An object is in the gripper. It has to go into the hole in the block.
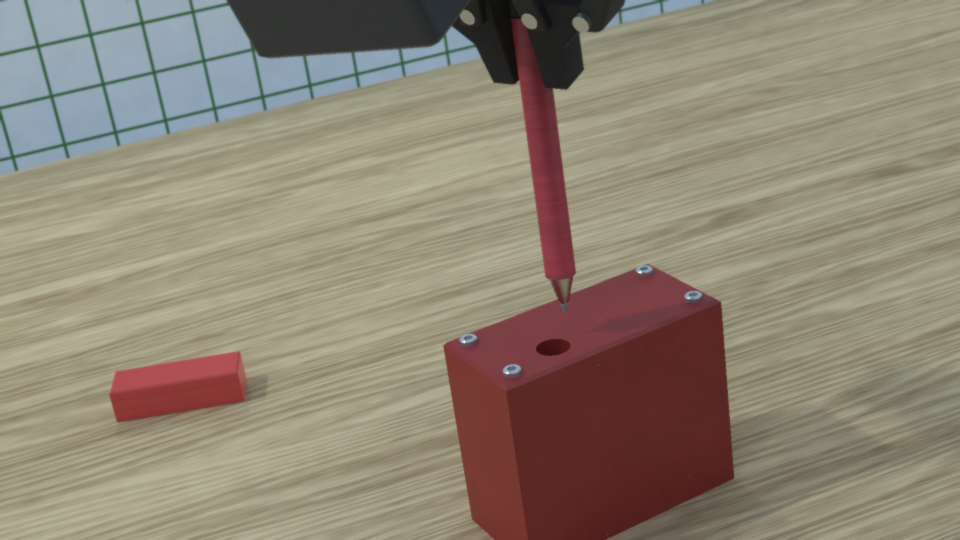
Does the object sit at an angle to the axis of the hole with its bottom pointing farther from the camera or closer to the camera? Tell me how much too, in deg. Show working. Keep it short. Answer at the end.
Bottom at [565, 311]
50 mm back along its center line: [542, 136]
If it were straight, that would be at [544, 142]
The difference has a component of 6.9 px farther from the camera
At about 1.33 px/mm, that's 6.9 / 1.33 = 5.2 mm
Its back end leans asin(5.2 / 50) = 6° that way, so its bottom points closer to the camera
Answer: closer, 6°
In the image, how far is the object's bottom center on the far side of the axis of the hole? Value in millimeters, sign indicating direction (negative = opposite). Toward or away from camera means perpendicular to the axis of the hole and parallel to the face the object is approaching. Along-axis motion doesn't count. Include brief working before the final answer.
Bottom at [565, 311], hole at [553, 347]
Gap along the axis ≈ 7.4 mm
Pushed straight in, it lands at [568, 334]
Its miss has a component of 10.7 px farther from the camera
Scale that way ≈ 1.71 px/mm
Offset = 10.7 / 1.71 = 6.3 mm
Answer: 6.3
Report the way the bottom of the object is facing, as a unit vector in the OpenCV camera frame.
[0.14, 0.93, 0.33]
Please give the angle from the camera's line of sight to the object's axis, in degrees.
69°
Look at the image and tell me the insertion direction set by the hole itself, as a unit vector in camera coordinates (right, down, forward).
[0.13, 0.90, 0.42]
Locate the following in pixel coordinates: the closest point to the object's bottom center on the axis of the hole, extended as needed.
[550, 323]
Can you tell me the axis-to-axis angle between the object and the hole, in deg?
6°
